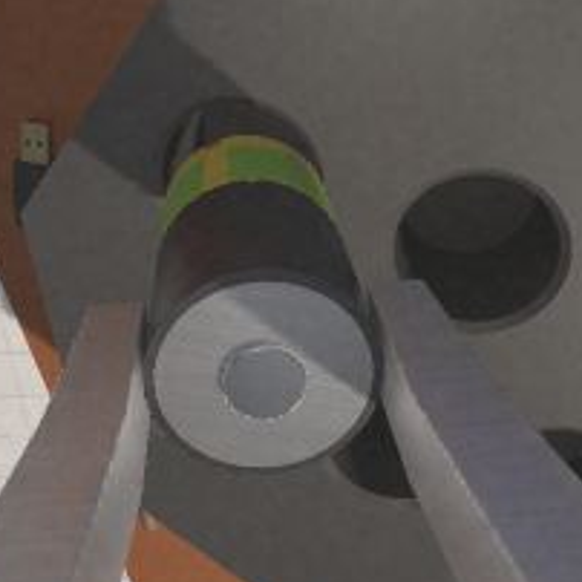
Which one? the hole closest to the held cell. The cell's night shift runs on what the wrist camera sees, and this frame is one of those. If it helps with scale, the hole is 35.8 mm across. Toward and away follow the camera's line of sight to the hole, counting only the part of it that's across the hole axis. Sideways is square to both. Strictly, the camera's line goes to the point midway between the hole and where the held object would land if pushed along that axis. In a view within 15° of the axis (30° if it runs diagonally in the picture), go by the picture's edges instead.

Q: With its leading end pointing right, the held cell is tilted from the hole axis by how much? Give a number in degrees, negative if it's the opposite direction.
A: -12
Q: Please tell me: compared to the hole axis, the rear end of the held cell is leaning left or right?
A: right
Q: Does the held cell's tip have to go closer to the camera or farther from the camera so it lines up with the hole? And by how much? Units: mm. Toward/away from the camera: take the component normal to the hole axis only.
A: 3 mm farther
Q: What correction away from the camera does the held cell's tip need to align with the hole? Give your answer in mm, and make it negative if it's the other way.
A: +3
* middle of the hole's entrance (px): (235, 183)
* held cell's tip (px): (245, 213)
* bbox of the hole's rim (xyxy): [159, 105, 314, 255]
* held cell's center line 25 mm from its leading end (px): (251, 265)
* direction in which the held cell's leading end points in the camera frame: [-0.03, -0.42, 0.91]
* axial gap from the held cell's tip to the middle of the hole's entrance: 19 mm
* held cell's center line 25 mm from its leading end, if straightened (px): (218, 264)
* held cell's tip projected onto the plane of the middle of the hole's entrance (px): (261, 183)
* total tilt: 13°
